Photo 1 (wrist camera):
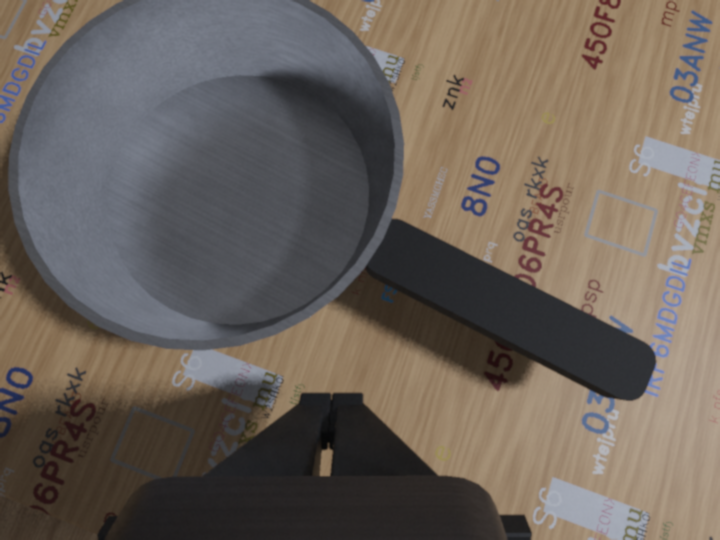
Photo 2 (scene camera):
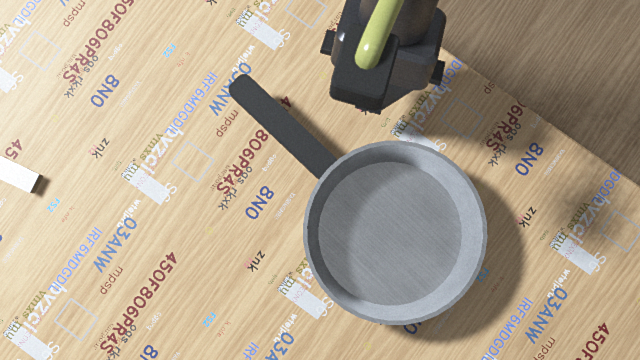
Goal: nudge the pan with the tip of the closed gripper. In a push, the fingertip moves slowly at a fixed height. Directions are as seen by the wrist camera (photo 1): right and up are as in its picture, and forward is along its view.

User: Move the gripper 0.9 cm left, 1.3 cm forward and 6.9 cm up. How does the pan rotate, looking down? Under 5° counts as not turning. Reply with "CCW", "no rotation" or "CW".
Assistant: CCW

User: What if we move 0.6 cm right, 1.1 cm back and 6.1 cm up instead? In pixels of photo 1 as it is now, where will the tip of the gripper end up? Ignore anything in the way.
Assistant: [347, 221]

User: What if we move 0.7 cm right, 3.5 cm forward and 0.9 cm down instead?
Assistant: [353, 400]

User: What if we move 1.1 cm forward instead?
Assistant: [333, 392]
